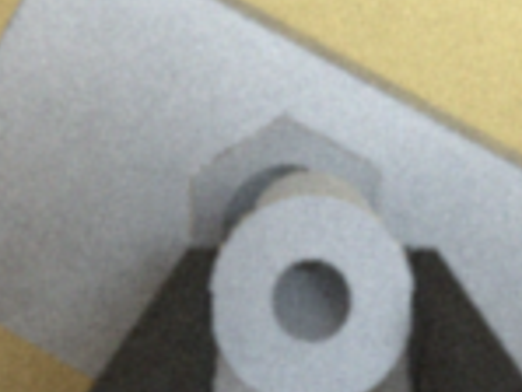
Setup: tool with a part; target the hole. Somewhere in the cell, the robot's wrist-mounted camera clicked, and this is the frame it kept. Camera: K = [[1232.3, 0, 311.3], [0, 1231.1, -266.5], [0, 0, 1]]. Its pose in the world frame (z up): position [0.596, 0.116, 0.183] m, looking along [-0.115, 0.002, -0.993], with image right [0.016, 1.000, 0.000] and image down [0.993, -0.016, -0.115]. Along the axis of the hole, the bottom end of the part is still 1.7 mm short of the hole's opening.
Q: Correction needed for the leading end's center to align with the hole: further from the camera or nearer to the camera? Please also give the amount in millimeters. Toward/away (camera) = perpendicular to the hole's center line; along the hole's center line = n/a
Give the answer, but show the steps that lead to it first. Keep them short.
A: Leading end at [311, 236], hole at [286, 231]
Gap along the axis ≈ 1.7 mm
Pushed straight in, it lands at [311, 232]
Its miss has a component of 0.7 px further from the camera
Scale that way ≈ 7.96 px/mm
Offset = 0.7 / 7.96 = 0.1 mm
=> nearer, 0.1 mm

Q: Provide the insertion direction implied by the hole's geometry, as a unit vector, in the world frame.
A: [0.00, 0.00, -1.00]

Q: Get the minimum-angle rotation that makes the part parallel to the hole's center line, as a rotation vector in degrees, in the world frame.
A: [0, 0, 0]

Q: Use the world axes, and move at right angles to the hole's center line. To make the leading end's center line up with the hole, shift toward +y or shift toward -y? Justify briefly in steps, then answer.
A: Move to the right ≈ -3.3 mm, along [0.05, 1.00, 0.00]
Move further from the camera ≈ -0.1 mm, along [1.00, -0.05, 0.00]
y: -3.3 × 1.0 + -0.1 × -0.05 = -3.3 mm
=> -y

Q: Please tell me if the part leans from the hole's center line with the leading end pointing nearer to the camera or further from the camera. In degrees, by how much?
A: 0°

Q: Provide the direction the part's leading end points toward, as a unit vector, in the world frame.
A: [0.00, 0.00, -1.00]

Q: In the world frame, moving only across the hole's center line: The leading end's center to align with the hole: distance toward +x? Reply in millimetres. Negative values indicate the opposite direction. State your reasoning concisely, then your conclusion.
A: Move to the right ≈ -3.3 mm, along [0.05, 1.00, 0.00]
Move further from the camera ≈ -0.1 mm, along [1.00, -0.05, 0.00]
x: -3.3 × 0.05 + -0.1 × 1.0 = -0.3 mm
=> -0.3

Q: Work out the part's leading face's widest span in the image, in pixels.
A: 133 px

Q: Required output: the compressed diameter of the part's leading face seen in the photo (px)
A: 127 px

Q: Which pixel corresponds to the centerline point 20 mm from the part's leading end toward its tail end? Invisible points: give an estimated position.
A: [311, 287]

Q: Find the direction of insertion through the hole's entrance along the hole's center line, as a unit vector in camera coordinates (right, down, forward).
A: [0.00, 0.12, 0.99]

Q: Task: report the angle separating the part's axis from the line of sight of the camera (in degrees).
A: 16°

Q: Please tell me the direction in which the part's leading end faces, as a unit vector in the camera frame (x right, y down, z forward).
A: [0.00, 0.12, 0.99]

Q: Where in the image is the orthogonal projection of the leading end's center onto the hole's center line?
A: [286, 234]
